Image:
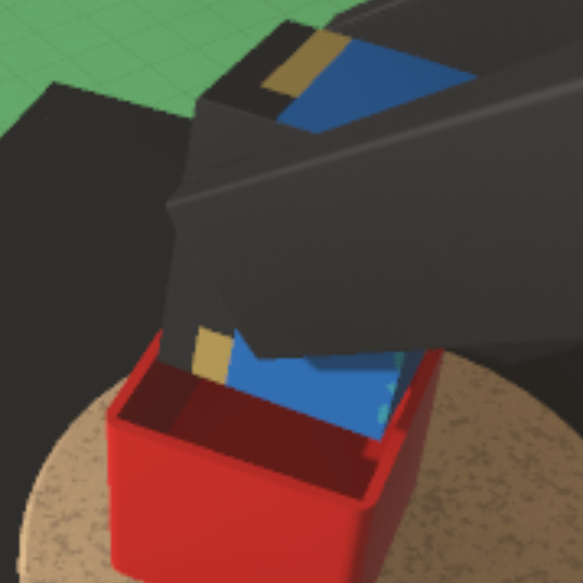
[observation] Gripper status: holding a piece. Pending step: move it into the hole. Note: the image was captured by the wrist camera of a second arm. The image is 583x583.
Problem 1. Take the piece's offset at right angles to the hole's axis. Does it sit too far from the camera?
Yes.
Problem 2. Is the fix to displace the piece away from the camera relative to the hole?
No
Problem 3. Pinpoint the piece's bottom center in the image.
(304, 342)
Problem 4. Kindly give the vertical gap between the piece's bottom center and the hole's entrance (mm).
3.4 mm
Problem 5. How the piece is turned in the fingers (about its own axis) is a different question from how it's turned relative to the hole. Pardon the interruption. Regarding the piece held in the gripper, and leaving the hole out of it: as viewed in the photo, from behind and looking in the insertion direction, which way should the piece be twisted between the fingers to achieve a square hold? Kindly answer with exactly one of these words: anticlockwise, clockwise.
clockwise
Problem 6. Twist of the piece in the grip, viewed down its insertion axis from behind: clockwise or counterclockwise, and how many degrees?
Counterclockwise 4°
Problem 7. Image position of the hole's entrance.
(282, 372)
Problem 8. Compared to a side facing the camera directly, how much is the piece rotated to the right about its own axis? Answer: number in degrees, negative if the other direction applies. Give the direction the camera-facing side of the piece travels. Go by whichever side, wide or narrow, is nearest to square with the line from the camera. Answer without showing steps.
-12
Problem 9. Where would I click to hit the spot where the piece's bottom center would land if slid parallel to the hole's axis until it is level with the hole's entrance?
(302, 365)
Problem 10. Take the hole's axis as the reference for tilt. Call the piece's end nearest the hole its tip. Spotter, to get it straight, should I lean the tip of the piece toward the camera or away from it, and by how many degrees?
Away from the camera, 10°
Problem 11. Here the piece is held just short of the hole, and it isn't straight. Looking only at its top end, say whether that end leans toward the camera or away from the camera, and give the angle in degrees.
Away from the camera, 10°
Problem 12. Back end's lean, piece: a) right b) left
a
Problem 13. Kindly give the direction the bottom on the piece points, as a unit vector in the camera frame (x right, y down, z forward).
[-0.14, 0.80, 0.58]
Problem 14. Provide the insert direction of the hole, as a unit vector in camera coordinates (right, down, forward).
[-0.03, 0.71, 0.70]
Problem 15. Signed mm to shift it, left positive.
2.0 mm
